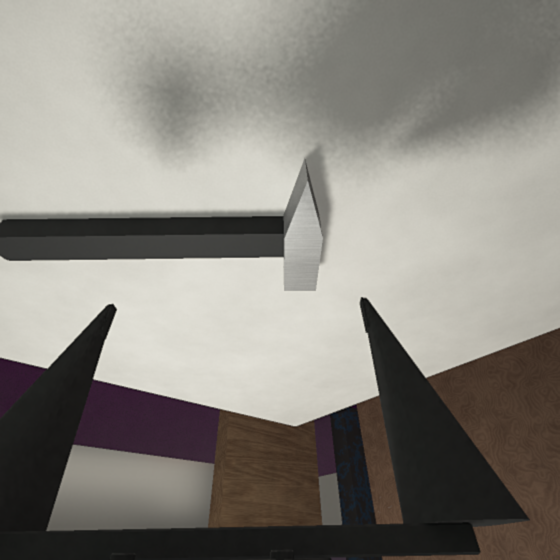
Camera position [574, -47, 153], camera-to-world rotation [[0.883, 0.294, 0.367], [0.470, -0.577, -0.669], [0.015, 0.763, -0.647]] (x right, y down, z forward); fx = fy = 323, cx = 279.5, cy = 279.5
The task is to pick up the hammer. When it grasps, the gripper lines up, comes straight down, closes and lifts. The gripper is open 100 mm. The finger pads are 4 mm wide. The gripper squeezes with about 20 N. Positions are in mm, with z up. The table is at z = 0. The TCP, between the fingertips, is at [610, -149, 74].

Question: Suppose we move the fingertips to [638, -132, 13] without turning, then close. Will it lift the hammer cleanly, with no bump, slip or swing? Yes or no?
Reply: Yes
